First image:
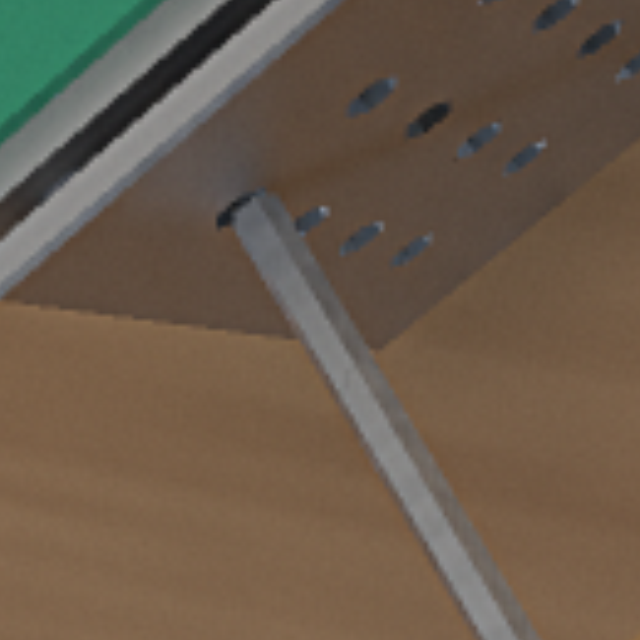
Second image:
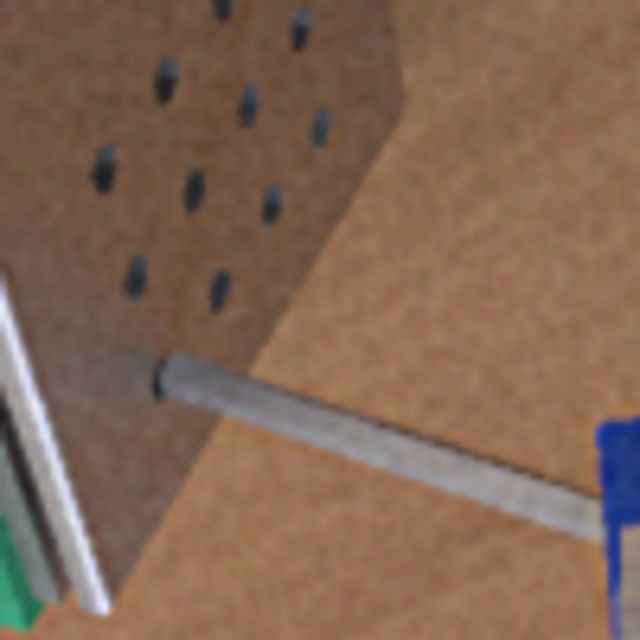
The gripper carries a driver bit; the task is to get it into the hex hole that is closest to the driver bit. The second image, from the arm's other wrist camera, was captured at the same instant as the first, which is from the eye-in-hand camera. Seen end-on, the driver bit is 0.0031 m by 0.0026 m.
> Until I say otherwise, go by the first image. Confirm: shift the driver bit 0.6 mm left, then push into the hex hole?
No. Swing the driver bit's back end 5° right and 4° away from the camera, pivoting on its leading end. Twist it 3° counterclockwise, as seen from its back end. Then make that move, and slide it straight in.
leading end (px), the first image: [252, 207]
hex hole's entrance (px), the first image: [240, 208]
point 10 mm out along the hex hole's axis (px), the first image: [346, 356]
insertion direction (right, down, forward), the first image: [-0.58, -0.81, 0.07]
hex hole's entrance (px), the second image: [164, 379]
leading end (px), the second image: [168, 372]
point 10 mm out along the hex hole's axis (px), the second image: [296, 406]
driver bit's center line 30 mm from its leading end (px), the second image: [567, 507]
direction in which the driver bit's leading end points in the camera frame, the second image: [-0.88, -0.28, 0.37]
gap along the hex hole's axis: 0.3 mm
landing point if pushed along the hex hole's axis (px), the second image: [164, 371]
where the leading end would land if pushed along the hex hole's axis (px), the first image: [249, 203]
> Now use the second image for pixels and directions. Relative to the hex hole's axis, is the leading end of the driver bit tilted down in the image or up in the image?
up
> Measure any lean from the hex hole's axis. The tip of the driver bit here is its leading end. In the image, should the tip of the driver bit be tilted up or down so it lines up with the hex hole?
down
